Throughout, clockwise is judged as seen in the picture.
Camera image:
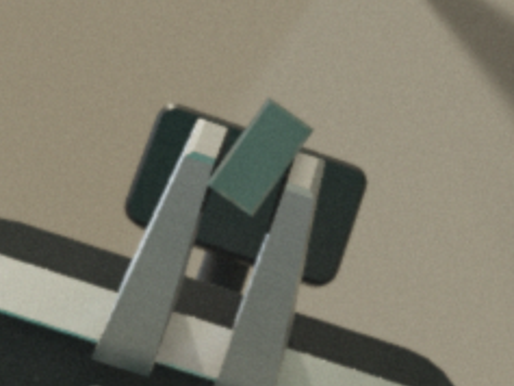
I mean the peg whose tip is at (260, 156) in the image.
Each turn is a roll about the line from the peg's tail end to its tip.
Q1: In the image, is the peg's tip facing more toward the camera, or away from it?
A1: Toward

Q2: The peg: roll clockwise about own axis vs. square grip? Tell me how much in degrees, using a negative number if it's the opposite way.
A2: 16.9

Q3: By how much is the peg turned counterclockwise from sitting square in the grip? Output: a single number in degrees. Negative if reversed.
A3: -16.9
